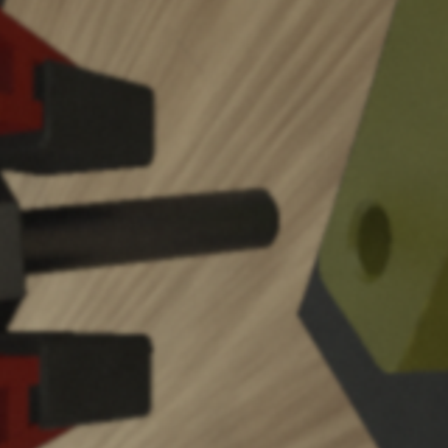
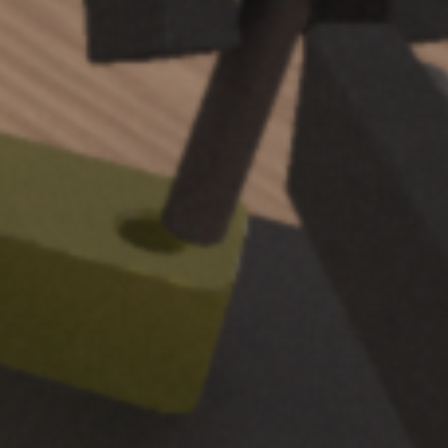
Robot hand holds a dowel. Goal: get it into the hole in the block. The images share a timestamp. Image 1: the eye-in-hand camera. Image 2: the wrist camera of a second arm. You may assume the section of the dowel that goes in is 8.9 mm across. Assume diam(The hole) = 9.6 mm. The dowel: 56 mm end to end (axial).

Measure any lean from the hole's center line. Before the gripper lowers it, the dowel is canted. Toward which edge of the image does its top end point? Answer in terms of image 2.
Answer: Right

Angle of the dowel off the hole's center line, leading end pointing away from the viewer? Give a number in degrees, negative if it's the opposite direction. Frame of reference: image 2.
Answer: -7.5

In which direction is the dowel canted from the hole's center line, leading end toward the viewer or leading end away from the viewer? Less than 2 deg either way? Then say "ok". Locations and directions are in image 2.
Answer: Toward

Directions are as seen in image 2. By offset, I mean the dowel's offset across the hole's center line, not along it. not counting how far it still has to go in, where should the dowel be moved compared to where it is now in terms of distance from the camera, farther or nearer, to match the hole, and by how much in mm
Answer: farther, 12.9 mm

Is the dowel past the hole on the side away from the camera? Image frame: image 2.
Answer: No

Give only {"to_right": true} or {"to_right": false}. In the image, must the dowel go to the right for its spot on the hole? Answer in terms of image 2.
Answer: {"to_right": false}
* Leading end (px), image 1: (266, 217)
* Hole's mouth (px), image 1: (368, 240)
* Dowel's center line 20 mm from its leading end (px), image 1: (138, 230)
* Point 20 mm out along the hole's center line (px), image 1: (234, 236)
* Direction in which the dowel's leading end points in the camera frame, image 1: [0.94, -0.10, 0.33]
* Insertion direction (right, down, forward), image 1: [0.97, 0.02, 0.26]
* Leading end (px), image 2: (190, 232)
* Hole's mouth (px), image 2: (153, 230)
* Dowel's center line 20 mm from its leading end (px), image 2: (239, 96)
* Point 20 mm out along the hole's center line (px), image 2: (187, 107)
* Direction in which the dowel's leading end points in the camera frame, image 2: [-0.22, 0.88, 0.42]
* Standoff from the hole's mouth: 9.0 mm
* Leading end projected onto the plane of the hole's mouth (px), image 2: (174, 287)
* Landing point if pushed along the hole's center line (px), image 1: (321, 219)

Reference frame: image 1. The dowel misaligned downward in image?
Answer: No

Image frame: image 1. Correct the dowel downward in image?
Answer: Yes
